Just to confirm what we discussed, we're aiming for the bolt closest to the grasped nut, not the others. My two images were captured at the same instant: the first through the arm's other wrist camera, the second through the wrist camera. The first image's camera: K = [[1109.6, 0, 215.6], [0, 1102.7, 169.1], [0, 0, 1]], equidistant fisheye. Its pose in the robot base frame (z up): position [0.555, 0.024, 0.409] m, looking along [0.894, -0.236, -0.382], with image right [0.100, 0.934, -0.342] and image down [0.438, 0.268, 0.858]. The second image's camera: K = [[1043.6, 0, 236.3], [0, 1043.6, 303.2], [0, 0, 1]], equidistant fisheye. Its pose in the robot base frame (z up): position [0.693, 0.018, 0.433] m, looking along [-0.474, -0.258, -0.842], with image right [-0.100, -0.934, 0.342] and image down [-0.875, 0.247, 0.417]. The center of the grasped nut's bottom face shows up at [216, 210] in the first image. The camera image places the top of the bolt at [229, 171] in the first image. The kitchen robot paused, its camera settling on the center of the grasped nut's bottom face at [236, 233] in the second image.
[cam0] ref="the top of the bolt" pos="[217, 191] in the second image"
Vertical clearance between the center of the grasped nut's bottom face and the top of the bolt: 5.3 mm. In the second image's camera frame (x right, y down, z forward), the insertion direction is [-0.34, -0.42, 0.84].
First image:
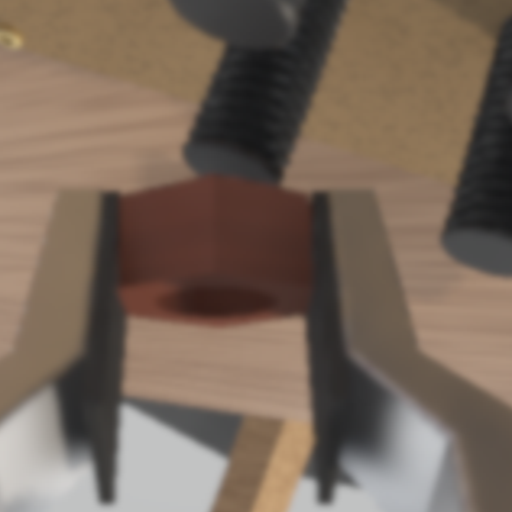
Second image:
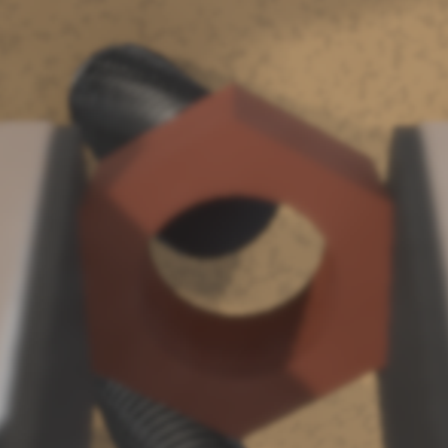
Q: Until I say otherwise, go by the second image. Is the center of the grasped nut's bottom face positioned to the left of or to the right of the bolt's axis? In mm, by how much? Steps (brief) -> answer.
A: Leading end at [236, 233], bolt at [217, 191]
Gap along the axis ≈ 5.3 mm
Pushed straight on, it lands at [212, 208]
Its miss has a component of 4.5 px to the left
Scale that way ≈ 12.57 px/mm
Offset = 4.5 / 12.57 = 0.4 mm
Answer: Left, 0.4 mm

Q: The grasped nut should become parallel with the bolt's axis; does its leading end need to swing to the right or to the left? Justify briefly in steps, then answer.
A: Leading end at [236, 233]
10 mm back along its center line: [236, 289]
If it were straight, that would be at [290, 289]
The difference has a component of 51.1 px to the left
At about 14.92 px/mm, that's 51.1 / 14.92 = 3.4 mm
Its tail end leans asin(3.4 / 10) = 20° that way, so its leading end points to the right
Answer: Left

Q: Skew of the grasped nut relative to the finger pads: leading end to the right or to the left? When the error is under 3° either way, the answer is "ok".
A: ok

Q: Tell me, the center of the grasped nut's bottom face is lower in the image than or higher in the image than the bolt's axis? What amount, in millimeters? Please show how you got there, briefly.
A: Leading end at [236, 233], bolt at [217, 191]
Gap along the axis ≈ 5.3 mm
Pushed straight on, it lands at [212, 208]
Its miss has a component of 15.6 px toward the bottom of the picture
Scale that way ≈ 12.31 px/mm
Offset = 15.6 / 12.31 = 1.3 mm
Answer: Lower, 1.3 mm
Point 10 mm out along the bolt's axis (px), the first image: [197, 252]
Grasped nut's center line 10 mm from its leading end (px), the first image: [216, 301]
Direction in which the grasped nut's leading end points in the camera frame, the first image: [0.00, -0.93, 0.38]
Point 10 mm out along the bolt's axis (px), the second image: [265, 240]
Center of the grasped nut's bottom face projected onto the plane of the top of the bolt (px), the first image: [232, 168]

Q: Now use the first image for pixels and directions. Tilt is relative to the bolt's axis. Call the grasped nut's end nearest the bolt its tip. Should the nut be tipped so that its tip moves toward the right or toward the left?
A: Its tip should move toward the right.

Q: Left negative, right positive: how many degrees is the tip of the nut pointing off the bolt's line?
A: -20°
